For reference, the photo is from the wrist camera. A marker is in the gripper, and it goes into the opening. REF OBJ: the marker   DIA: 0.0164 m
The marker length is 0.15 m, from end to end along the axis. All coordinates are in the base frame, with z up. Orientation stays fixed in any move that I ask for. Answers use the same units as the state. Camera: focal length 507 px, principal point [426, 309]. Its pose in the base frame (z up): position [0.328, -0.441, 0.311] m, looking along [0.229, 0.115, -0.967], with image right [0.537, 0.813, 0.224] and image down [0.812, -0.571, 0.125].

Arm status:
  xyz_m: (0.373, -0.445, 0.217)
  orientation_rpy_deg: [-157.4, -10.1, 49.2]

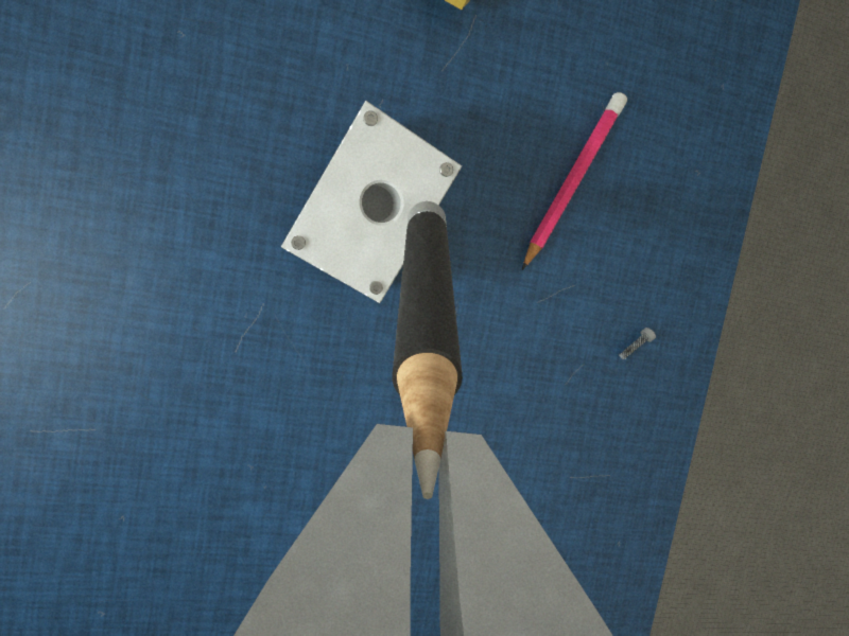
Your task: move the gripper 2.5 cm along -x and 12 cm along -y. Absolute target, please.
(0.348, -0.565, 0.217)
